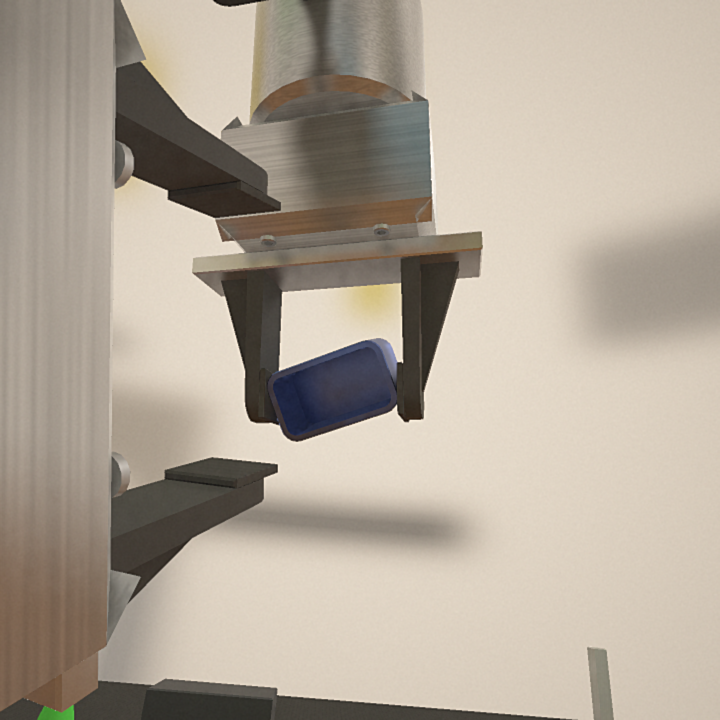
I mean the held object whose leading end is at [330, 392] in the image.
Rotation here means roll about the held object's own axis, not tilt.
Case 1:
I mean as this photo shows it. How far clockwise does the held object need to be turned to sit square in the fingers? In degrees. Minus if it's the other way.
17
